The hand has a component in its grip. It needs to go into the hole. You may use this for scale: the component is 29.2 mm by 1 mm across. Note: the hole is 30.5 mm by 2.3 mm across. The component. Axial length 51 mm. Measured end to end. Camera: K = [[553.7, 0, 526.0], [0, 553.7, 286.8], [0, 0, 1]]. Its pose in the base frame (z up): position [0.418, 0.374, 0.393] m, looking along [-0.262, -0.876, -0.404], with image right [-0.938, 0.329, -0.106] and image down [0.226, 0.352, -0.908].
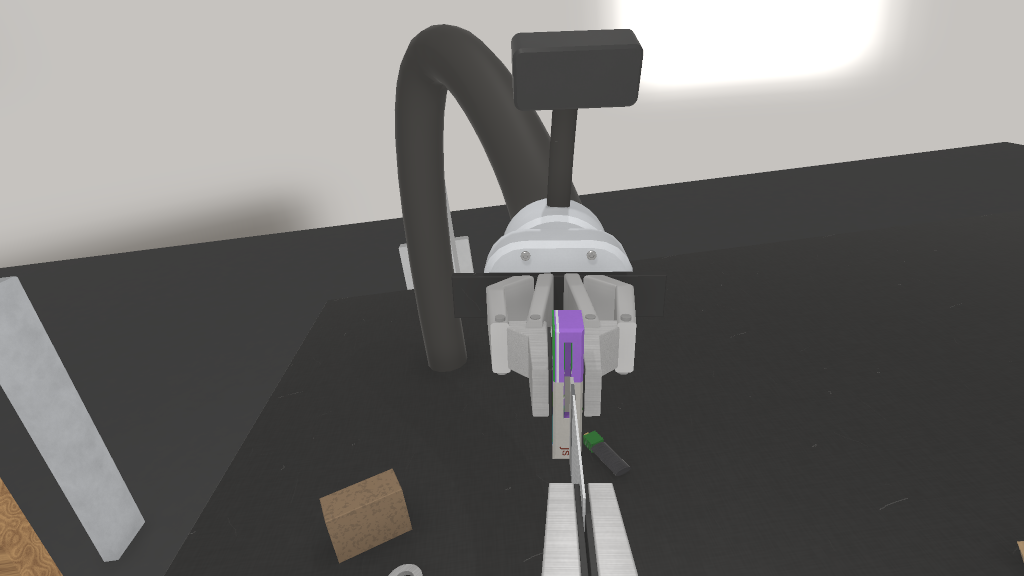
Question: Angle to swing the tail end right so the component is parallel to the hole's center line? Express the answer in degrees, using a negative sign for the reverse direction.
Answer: 0

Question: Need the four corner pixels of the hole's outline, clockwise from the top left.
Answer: [565, 343], [571, 343], [570, 418], [564, 418]

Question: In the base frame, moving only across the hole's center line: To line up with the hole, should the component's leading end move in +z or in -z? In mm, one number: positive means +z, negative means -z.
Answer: 0

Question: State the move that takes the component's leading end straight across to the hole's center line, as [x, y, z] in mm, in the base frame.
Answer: [0.0, 0.0, 0.0]

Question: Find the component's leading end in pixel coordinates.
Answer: [571, 416]

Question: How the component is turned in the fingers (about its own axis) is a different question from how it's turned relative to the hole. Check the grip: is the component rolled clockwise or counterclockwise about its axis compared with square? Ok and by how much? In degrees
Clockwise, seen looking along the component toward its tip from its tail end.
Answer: 0 degrees

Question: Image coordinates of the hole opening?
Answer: [567, 381]

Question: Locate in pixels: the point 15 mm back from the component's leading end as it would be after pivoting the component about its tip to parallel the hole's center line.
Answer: [573, 447]

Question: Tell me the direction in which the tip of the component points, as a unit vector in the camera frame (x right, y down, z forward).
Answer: [0.02, -0.38, 0.93]

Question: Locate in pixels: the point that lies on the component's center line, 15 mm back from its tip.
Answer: [573, 447]

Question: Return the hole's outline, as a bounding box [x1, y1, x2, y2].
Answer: [564, 343, 571, 418]

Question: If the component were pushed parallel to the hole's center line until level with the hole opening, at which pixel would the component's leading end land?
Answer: [567, 381]

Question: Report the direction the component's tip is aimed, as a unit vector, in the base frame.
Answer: [-0.35, -0.94, -0.03]

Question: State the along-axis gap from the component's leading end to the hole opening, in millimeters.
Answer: 21
